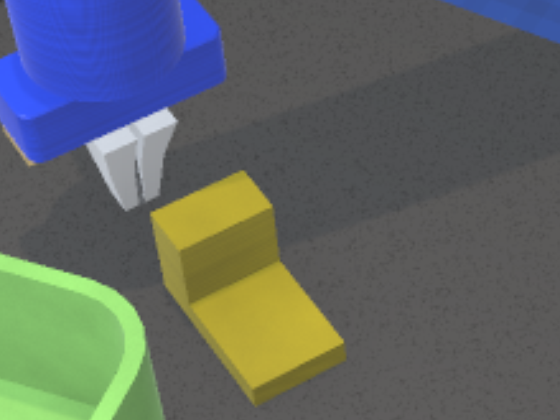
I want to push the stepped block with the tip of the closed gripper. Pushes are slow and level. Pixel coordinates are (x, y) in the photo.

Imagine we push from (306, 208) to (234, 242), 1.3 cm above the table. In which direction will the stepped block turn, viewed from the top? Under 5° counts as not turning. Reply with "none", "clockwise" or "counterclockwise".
counterclockwise
